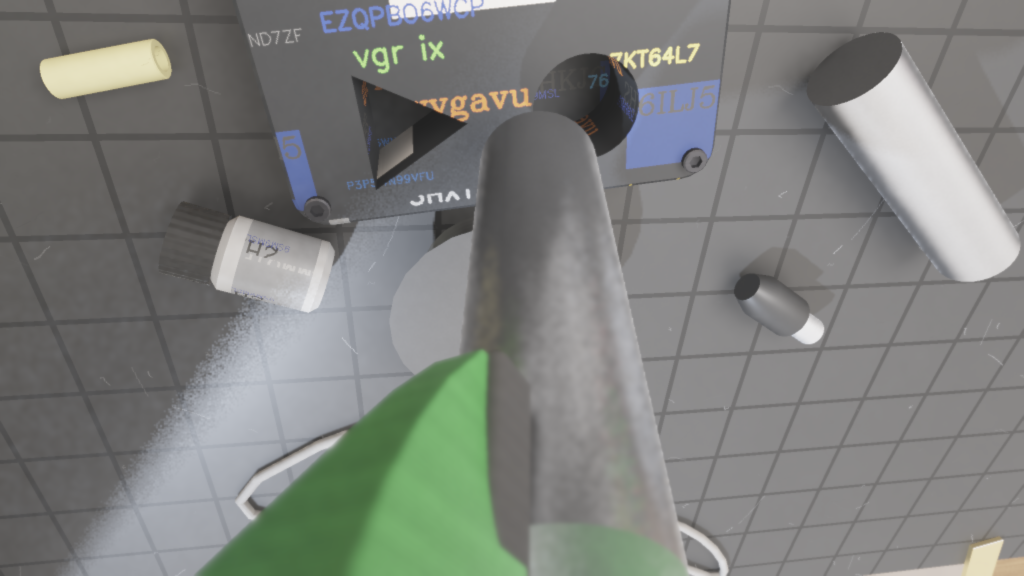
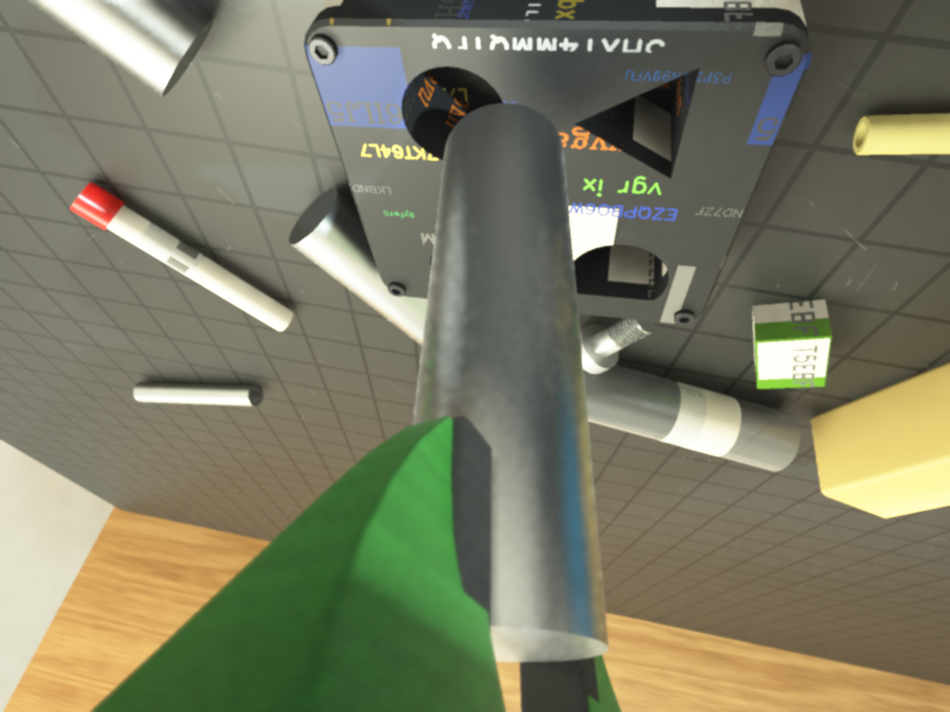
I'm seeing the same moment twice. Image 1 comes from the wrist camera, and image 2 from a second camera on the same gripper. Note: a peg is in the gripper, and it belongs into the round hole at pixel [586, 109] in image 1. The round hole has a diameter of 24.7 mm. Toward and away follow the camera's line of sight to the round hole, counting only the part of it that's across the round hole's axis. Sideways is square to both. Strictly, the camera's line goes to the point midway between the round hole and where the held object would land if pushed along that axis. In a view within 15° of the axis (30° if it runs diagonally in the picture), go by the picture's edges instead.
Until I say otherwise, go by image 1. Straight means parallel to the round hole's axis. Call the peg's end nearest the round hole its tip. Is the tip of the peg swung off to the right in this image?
Yes.
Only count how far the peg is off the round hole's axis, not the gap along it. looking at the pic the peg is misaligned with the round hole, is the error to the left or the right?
to the left
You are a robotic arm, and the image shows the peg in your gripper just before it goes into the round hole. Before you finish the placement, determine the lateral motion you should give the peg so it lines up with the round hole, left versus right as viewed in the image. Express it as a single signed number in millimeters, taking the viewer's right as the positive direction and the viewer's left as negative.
+14.8 mm
